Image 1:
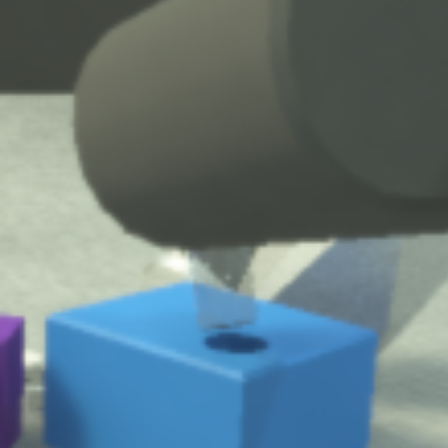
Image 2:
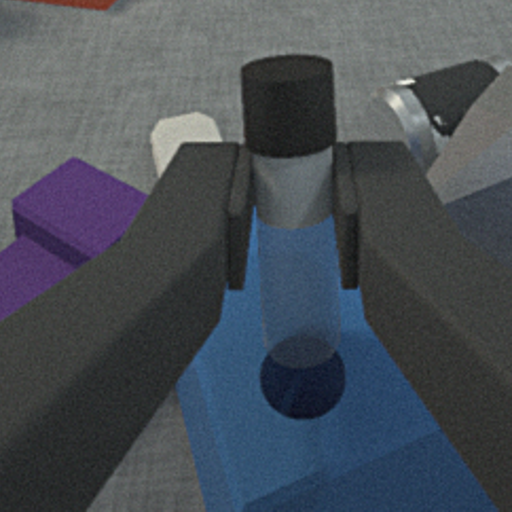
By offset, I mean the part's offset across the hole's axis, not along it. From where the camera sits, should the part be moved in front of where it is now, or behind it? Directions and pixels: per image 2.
in front

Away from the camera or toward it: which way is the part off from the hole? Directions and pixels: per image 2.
away

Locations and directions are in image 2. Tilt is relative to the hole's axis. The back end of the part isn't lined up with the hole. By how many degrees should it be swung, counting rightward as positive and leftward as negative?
+3.9°

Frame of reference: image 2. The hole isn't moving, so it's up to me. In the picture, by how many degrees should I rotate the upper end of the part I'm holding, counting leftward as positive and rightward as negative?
-3.9°

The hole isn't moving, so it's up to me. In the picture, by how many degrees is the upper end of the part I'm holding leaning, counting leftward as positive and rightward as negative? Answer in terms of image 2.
3.9°

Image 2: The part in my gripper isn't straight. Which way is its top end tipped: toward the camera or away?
Away from the camera.

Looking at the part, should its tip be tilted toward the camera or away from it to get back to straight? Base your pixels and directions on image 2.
away

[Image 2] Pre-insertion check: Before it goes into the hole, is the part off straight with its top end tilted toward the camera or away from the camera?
Its top end is tilted 16.1° away from the camera.
